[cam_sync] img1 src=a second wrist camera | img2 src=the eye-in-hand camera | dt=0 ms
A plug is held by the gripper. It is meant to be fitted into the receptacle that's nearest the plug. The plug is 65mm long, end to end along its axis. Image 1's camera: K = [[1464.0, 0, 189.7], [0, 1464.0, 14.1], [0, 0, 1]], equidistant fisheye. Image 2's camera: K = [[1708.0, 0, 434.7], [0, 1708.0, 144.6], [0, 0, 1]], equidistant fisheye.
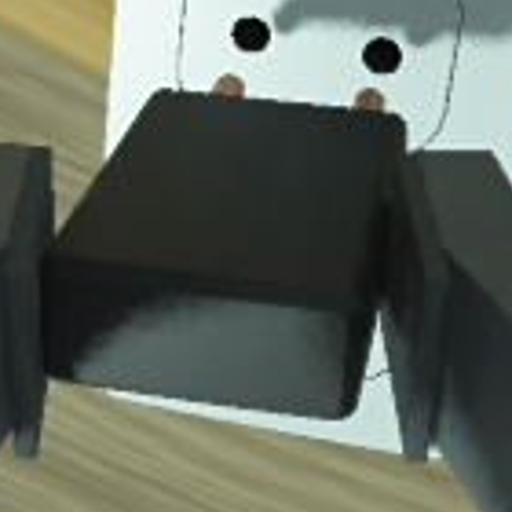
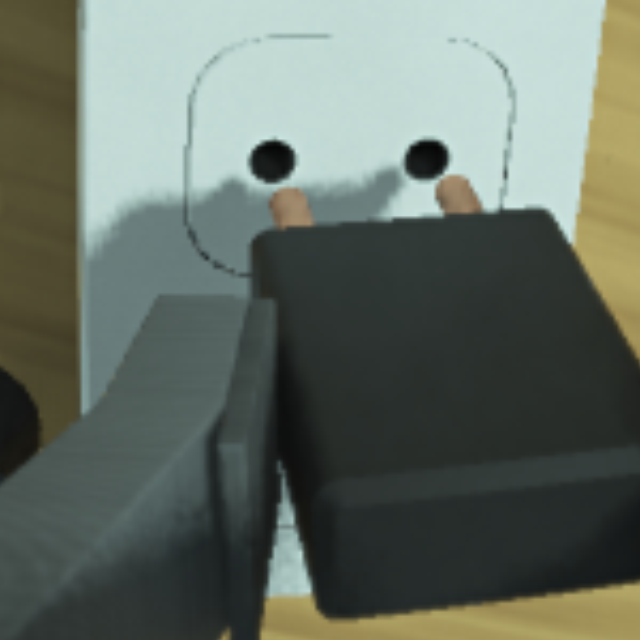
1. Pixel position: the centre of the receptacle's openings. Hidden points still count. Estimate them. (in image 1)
x=316, y=45
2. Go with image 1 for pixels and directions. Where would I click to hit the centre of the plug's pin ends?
x=300, y=94
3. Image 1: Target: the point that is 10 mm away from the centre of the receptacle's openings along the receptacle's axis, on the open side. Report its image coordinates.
x=305, y=70
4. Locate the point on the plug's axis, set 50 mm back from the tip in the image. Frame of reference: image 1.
x=224, y=273
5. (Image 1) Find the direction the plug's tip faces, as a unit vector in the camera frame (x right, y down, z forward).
[0.22, -0.32, 0.92]
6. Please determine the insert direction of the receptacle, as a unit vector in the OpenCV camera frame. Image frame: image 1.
[0.22, -0.32, 0.92]
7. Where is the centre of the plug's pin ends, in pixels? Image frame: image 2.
x=370, y=195
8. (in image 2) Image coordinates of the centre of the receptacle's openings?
x=350, y=160
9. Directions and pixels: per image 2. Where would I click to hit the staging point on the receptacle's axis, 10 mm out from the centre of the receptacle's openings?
x=364, y=197
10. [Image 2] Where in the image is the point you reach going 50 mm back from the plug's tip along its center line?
x=469, y=444
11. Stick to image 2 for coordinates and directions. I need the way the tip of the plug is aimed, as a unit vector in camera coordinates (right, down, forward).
[-0.21, -0.41, 0.89]
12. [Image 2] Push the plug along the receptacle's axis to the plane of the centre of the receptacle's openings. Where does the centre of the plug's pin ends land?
x=350, y=145
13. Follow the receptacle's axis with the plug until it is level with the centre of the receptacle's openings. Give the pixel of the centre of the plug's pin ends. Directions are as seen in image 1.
x=315, y=58
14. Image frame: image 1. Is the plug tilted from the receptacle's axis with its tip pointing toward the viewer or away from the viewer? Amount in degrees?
0°
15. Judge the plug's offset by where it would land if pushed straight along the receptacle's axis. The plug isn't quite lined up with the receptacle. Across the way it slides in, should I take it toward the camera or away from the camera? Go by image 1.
toward
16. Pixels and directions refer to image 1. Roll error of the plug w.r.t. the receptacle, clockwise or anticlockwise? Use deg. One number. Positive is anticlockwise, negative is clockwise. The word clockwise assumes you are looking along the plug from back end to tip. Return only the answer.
4
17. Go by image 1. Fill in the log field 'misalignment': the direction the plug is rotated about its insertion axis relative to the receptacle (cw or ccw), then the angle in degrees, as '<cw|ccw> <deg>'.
ccw 4
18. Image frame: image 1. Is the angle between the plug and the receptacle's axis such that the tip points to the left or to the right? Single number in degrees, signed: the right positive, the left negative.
0
